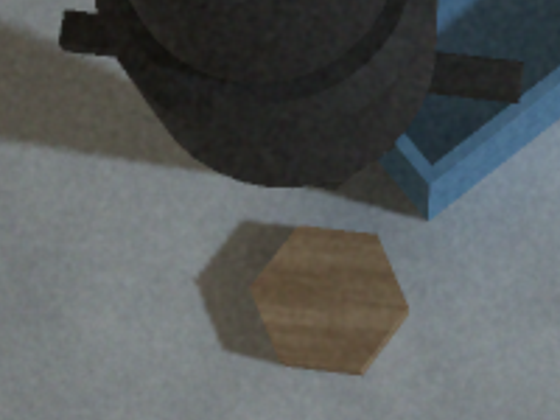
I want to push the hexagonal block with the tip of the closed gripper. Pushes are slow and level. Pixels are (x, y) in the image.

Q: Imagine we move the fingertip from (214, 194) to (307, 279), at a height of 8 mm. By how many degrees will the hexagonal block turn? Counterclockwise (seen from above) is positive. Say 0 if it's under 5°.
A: 0
